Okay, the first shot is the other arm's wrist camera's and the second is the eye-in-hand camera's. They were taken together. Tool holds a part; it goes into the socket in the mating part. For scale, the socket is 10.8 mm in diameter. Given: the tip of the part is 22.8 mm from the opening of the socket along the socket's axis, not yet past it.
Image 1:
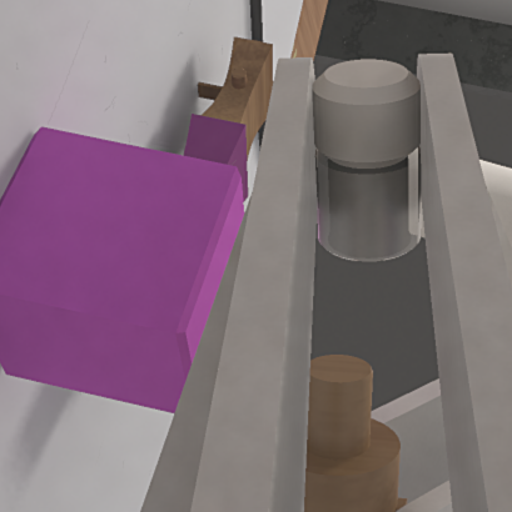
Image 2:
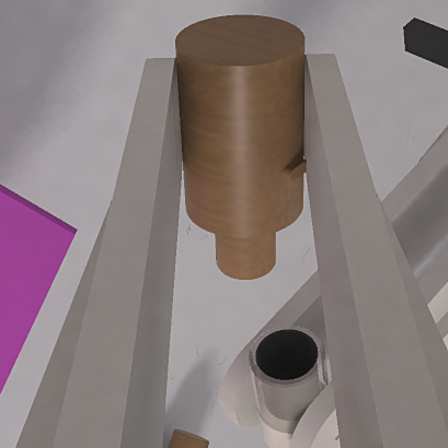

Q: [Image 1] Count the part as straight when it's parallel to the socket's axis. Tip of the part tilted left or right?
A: Right
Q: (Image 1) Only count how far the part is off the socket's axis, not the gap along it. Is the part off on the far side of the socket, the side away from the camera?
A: Yes
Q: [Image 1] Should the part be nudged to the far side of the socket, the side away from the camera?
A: No
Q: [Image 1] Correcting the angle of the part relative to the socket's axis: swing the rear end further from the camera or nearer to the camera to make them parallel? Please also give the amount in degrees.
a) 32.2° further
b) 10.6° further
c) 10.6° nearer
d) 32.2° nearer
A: b
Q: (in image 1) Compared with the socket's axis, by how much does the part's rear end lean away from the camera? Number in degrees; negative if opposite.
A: -10.6
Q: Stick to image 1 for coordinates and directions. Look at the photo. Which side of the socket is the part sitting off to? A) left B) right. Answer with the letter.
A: A
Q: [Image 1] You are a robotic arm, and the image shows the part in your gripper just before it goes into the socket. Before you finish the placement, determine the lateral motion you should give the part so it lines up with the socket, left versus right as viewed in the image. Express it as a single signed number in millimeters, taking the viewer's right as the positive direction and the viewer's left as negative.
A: +5 mm
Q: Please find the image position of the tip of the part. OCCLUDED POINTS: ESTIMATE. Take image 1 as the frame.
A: (338, 368)
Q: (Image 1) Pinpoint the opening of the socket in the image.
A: (369, 237)
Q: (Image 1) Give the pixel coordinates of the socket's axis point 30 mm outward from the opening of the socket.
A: (373, 416)
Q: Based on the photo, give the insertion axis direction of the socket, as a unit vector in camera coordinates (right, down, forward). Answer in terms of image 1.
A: [-0.02, -0.92, -0.39]
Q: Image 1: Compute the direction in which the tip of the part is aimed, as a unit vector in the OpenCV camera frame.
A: [0.04, -0.98, -0.22]
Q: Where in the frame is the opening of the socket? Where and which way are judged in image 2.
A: (286, 354)
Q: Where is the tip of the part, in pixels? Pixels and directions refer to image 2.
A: (246, 262)
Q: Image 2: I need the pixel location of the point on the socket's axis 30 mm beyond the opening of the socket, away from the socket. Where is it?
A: (271, 238)
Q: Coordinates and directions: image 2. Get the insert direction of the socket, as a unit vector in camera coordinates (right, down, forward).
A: [0.10, 0.78, 0.62]
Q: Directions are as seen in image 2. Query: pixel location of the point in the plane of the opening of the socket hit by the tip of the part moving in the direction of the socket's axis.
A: (259, 347)
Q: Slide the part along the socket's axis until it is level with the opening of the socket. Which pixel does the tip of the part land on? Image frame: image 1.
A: (333, 231)
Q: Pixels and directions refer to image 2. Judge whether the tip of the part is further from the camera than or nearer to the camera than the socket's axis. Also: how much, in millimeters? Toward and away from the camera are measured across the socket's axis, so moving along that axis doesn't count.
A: 3 mm further
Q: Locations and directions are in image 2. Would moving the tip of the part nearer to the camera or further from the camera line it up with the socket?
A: Nearer
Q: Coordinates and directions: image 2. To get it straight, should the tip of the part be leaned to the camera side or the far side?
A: Lean it 9.5° to the far side.
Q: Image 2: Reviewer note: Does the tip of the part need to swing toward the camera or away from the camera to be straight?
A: The tip needs to swing 9.5° away from the camera.
